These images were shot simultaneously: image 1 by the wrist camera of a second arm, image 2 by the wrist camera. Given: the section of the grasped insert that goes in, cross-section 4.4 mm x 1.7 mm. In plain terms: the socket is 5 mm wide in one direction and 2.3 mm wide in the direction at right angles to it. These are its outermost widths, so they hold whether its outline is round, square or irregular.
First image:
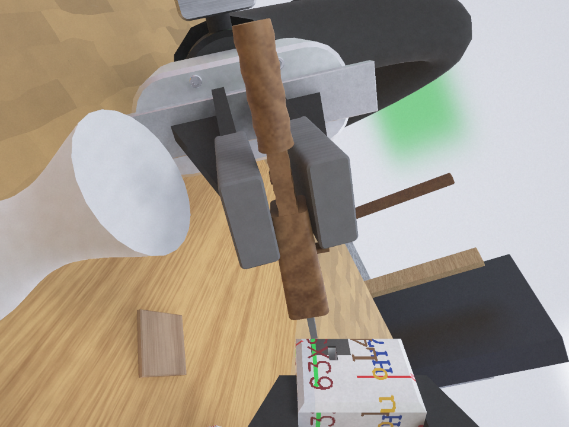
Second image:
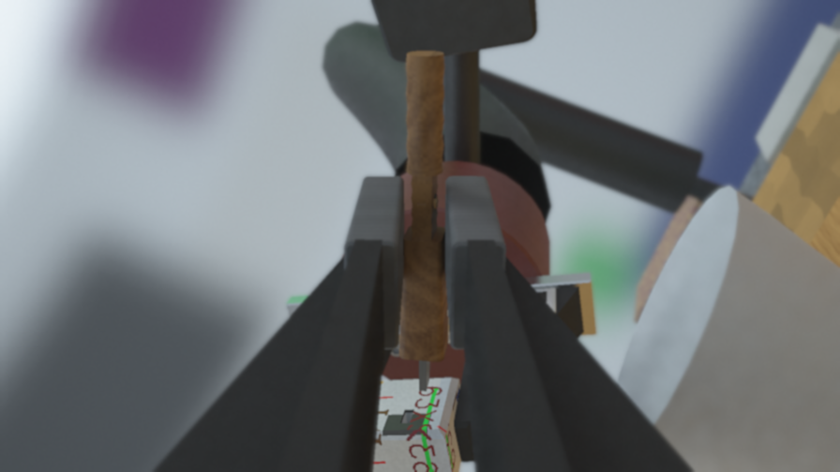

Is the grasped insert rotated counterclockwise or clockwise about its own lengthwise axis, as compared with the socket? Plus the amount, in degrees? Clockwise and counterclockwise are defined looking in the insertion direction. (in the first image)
1° counterclockwise

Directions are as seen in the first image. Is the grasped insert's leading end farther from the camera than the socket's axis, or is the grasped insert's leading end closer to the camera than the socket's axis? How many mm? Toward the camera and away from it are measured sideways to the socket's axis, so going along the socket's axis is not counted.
1 mm closer

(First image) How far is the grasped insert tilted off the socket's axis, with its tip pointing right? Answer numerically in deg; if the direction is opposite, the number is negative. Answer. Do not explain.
10

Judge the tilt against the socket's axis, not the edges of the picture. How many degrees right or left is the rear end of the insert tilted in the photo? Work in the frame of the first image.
10° left.

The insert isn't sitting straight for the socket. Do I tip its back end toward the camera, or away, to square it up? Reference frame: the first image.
Away

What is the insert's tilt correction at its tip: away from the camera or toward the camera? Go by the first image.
The tip needs 2° toward the camera.

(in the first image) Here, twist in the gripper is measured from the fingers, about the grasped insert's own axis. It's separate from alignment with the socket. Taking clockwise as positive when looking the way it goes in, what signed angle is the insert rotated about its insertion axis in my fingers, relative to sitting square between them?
9°

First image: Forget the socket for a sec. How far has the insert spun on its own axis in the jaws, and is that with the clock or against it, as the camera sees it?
9 degrees with the clock
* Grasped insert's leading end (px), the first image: (313, 332)
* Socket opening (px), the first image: (332, 352)
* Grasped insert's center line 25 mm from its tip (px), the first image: (297, 252)
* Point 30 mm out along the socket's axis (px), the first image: (340, 259)
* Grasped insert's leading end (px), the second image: (424, 385)
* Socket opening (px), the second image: (407, 416)
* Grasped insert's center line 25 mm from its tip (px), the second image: (424, 286)
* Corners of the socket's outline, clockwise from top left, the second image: (404, 409), (414, 409), (409, 423), (400, 423)
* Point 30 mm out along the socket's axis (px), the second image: (381, 301)
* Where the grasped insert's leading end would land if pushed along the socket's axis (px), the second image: (430, 414)
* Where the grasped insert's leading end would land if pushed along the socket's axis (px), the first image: (312, 354)

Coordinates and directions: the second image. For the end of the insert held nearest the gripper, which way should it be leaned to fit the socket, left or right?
left

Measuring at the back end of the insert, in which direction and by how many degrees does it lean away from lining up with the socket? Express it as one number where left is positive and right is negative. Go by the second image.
-10°

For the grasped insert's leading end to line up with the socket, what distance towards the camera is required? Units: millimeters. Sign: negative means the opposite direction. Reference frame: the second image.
-1

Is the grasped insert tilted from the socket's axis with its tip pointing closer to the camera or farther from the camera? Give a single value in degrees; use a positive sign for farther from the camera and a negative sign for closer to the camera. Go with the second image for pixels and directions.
3

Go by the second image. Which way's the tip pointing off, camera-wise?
Away from the camera.
